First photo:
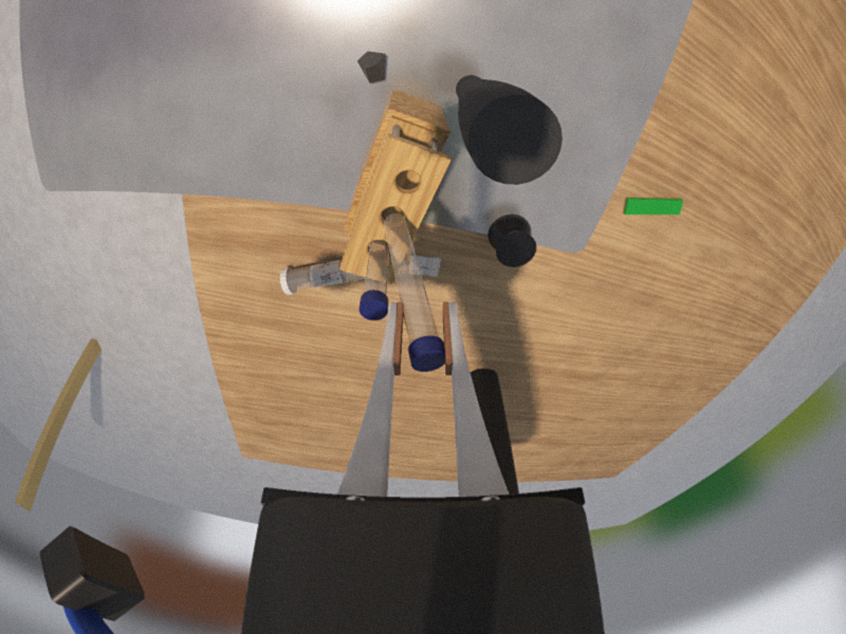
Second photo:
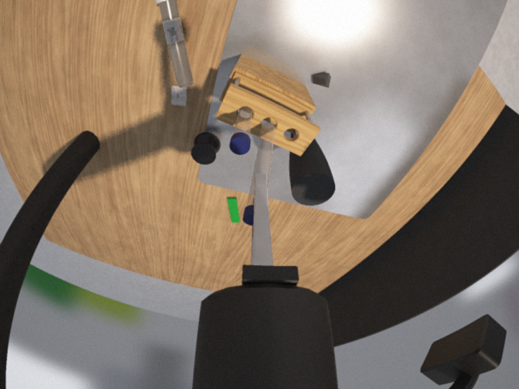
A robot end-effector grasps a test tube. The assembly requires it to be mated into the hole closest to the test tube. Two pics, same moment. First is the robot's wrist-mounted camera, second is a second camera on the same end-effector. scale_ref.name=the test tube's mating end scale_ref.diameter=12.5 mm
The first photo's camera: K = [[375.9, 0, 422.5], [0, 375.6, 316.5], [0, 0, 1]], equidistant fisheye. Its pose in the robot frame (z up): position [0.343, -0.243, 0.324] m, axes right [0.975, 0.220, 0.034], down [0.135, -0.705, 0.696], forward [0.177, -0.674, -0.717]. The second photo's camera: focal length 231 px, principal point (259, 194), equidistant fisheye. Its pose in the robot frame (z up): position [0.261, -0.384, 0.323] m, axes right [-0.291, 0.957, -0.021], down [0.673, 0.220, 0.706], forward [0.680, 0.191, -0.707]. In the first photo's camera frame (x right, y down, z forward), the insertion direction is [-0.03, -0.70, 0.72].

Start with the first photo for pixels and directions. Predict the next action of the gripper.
Swing the test tube's tail end 10° left and 4° towards the camera, pivoting on its tip. Shift the test tube 1.3 mm left. Then slide it straight in.
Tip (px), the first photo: (394, 221)
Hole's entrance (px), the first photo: (392, 218)
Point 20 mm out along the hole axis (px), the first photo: (391, 236)
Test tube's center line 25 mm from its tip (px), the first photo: (401, 247)
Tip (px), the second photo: (268, 127)
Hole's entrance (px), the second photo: (268, 124)
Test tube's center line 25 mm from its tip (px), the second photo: (265, 145)
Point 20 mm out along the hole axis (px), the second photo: (269, 135)
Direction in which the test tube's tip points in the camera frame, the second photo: [0.12, -0.80, 0.59]
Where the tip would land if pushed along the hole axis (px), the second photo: (268, 125)
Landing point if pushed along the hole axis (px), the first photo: (394, 218)
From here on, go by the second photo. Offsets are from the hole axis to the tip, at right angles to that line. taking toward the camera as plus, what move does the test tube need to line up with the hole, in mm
+1.2 mm
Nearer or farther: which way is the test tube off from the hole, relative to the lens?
Farther
